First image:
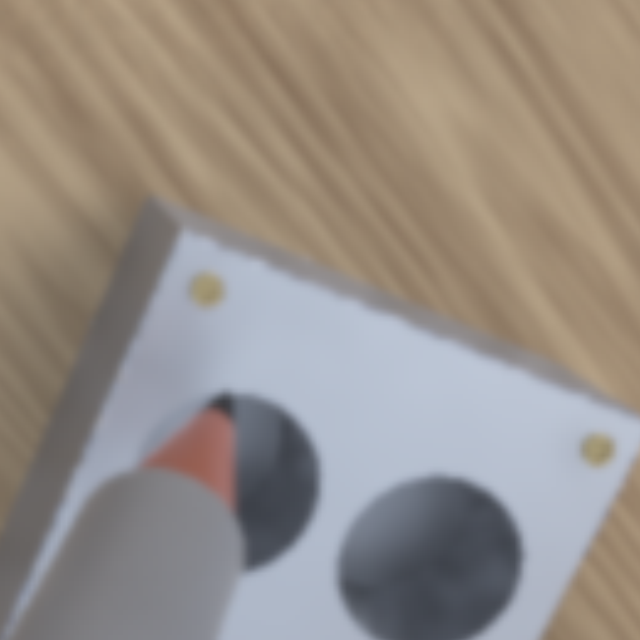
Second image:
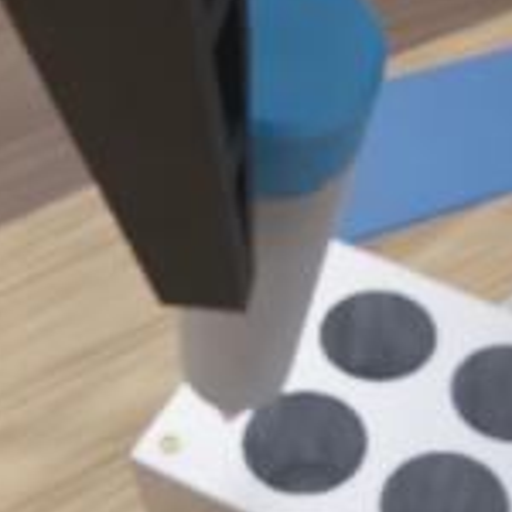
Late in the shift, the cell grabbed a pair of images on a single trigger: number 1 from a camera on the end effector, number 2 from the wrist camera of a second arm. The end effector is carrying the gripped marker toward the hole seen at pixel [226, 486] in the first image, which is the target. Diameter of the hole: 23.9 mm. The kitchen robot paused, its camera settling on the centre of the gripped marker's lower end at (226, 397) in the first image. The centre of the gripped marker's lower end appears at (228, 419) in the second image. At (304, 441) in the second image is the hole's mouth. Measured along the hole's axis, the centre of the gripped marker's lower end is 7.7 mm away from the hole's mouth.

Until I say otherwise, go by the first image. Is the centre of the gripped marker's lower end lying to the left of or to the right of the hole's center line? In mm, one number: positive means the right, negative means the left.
-1.8

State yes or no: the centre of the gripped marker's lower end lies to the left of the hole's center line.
yes

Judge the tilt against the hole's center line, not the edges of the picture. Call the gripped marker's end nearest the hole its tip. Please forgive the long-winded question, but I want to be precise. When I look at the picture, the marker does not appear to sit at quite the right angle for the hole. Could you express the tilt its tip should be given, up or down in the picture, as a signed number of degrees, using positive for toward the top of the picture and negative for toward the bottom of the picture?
-9°

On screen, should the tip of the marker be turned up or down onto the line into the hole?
down

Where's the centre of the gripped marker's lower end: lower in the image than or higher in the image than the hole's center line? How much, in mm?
13.2 mm higher

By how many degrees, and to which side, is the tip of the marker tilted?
19° to the right
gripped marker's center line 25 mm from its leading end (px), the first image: (184, 490)
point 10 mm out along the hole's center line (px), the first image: (240, 510)
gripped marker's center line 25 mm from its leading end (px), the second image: (233, 380)
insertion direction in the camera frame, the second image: [-0.04, 0.51, 0.86]
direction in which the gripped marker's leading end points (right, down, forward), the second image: [-0.18, 0.17, 0.97]
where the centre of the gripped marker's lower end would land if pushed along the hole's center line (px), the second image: (232, 443)
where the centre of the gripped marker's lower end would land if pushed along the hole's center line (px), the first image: (215, 382)
